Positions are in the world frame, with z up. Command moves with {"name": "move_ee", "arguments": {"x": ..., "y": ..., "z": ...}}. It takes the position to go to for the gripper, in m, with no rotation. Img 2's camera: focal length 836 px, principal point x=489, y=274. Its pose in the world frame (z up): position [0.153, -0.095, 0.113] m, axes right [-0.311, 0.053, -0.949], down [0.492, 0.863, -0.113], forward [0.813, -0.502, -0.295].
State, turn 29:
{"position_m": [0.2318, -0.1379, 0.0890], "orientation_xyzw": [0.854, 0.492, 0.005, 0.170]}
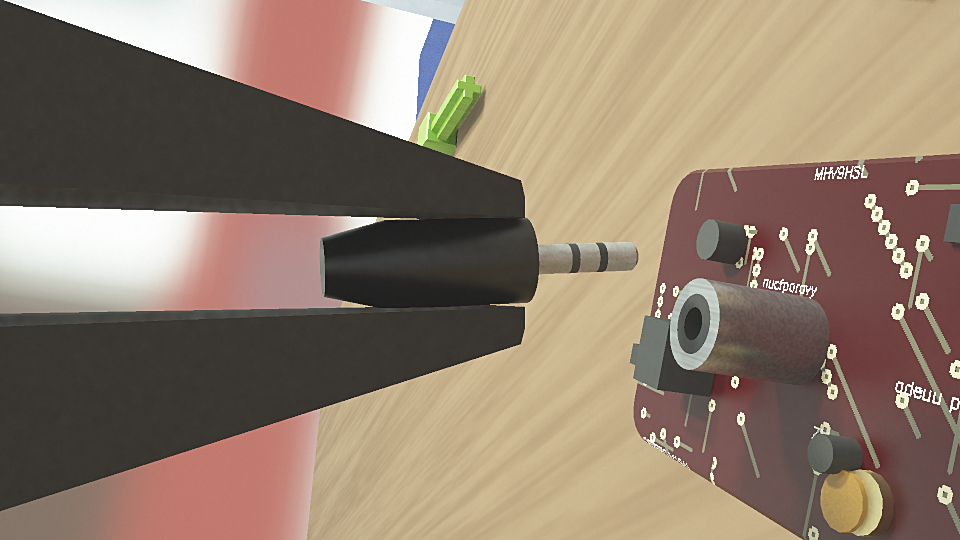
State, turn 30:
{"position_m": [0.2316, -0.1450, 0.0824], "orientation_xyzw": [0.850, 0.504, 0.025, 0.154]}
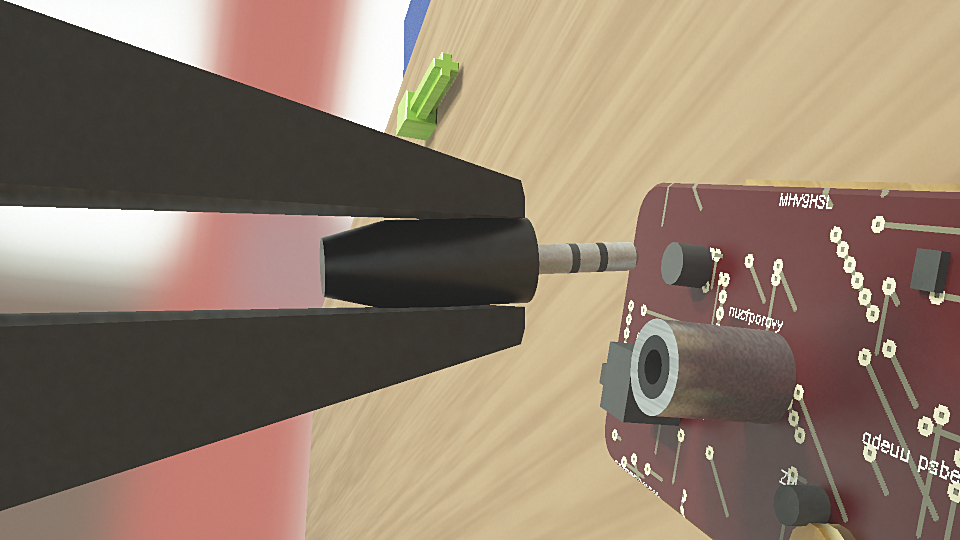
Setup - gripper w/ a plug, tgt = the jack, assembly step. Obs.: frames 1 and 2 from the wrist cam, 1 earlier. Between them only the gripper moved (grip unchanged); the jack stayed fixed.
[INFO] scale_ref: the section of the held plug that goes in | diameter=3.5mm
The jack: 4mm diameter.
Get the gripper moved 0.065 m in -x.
{"name": "move_ee", "arguments": {"x": 0.1666, "y": -0.1450, "z": 0.0824}}
